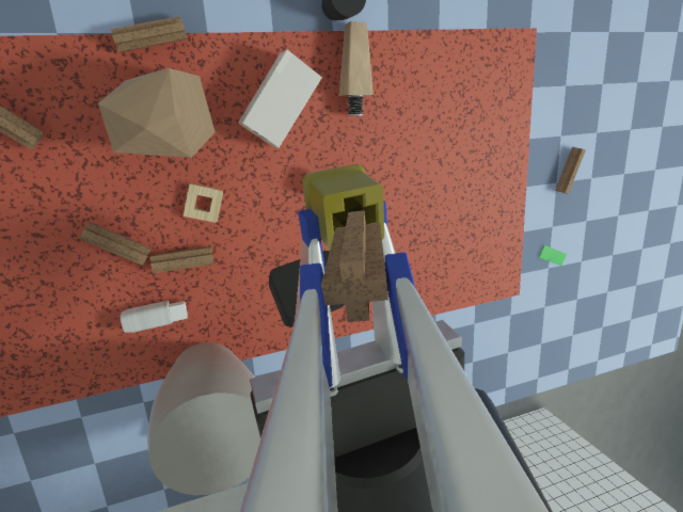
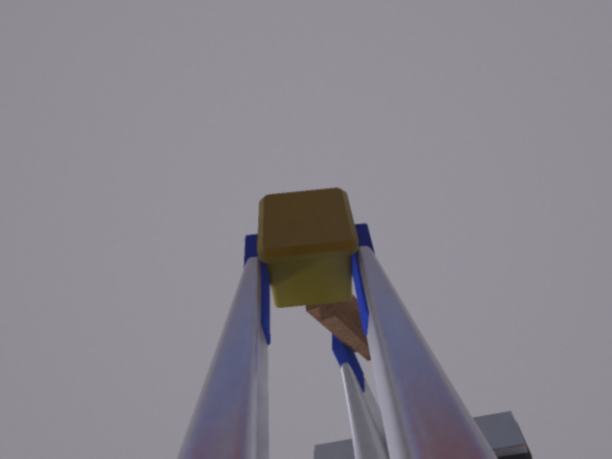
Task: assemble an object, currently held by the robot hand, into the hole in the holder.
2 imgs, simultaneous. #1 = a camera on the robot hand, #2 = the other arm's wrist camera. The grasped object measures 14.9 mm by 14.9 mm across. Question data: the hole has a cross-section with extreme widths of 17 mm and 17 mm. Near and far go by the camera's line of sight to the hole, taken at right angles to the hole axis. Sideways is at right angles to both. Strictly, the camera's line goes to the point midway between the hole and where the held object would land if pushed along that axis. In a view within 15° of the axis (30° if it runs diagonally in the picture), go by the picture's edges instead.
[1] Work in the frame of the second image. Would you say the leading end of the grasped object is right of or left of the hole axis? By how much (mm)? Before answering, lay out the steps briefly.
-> Leading end at (325, 297), hole at (310, 275)
Gap along the axis ≈ 13.5 mm
Pushed straight in, it lands at (323, 270)
Its miss has a component of 13.0 px right
Scale that way ≈ 3.22 px/mm
Offset = 13.0 / 3.22 = 4.0 mm
=> right, 4.0 mm
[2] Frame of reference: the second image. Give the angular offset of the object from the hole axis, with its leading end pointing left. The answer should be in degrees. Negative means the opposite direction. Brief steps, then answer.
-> Leading end at (325, 297)
30 mm back along its center line: (355, 327)
If it were straight, that would be at (328, 346)
The difference has a component of 28.4 px right
At about 2.58 px/mm, that's 28.4 / 2.58 = 11.0 mm
Its rear end leans asin(11.0 / 30) = 22° that way, so its leading end points left
=> 22
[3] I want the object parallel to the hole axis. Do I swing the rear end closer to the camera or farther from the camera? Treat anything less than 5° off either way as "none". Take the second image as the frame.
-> closer
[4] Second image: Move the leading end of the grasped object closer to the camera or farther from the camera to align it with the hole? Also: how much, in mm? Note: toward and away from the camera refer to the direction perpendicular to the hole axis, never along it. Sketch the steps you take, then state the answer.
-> The second image: leading end at (325, 297), hole at (310, 275)
The first image: leading end at (358, 232), hole at (355, 218)
Let g be the gap along the axis, d the offset away from the second image's camera, and s the offset to the right in the second image
s ≈ 4.0 mm
In the second image it looks 8.0 mm out along the axis: 0.66 g - 0.75 d + 0.02 s = 8.0
In the first image it looks -2.5 mm across the axis (right is positive): 0.57 d - 0.82 s = -2.5
Solving: g = 13.6 mm, d = 1.4 mm
=> closer, 1.4 mm
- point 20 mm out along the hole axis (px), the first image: (377, 241)
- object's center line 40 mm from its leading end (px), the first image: (355, 277)
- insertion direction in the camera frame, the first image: [-0.34, -0.44, 0.83]
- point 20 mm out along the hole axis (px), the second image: (314, 313)
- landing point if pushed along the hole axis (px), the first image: (344, 218)
